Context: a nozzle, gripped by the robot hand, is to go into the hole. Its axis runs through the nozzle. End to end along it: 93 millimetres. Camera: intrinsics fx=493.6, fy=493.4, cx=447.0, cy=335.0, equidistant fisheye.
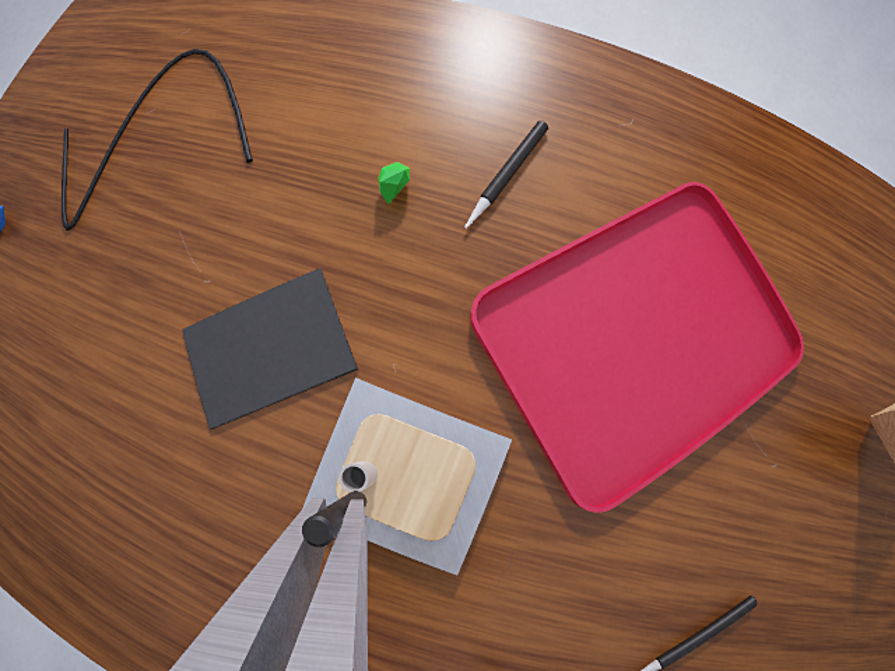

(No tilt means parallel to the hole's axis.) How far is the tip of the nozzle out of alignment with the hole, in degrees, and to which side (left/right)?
2 degrees, left
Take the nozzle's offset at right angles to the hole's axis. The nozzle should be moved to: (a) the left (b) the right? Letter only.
a
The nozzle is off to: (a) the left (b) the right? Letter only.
b
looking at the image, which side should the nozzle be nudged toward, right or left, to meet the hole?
left
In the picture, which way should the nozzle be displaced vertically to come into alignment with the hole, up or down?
Up
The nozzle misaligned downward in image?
Yes
